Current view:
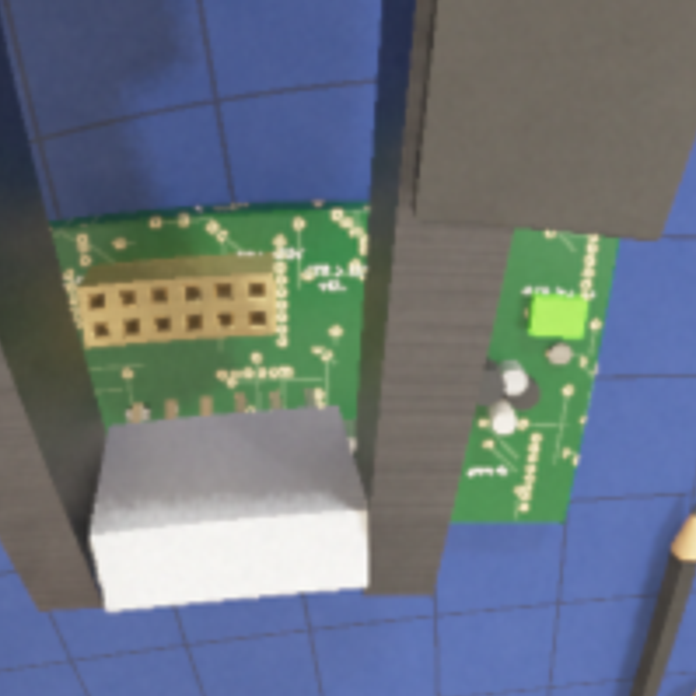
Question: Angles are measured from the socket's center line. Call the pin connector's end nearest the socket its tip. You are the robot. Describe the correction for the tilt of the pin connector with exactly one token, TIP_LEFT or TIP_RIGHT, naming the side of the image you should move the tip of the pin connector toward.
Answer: TIP_RIGHT
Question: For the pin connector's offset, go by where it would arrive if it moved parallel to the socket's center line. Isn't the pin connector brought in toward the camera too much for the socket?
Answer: No
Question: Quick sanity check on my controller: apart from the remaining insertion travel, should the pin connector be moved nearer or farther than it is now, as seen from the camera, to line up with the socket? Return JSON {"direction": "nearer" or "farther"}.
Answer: {"direction": "nearer"}
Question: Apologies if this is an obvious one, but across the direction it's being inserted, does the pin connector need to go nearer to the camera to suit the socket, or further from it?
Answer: nearer
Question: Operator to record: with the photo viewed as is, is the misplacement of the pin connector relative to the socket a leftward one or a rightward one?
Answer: Rightward
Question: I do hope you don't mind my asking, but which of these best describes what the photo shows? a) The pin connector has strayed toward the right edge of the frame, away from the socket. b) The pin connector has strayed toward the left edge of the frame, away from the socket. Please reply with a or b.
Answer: a
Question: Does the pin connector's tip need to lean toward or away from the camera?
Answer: It needs to lean toward the camera.
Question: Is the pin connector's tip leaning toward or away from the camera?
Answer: It's leaning away from the camera.
